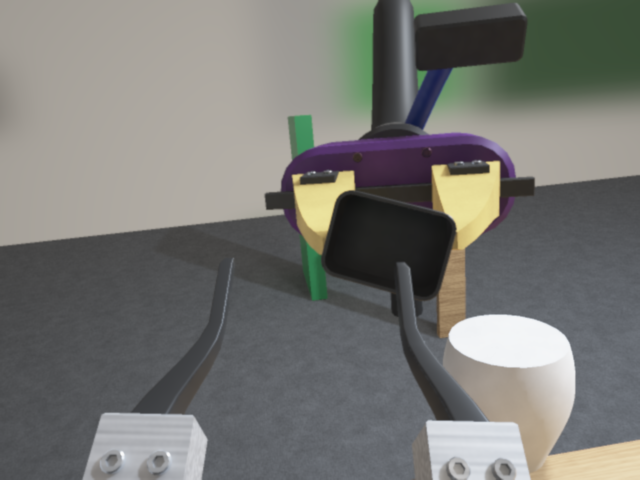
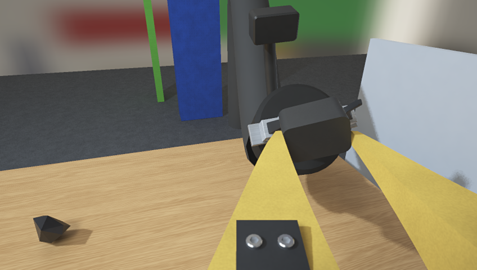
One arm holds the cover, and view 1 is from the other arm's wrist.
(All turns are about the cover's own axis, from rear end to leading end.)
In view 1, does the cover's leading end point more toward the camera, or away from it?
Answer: toward

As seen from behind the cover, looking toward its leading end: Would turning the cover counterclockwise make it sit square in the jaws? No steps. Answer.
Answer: no

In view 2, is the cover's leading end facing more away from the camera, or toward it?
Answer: away

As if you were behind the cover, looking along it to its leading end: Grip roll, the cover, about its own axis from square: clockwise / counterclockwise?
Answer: counterclockwise
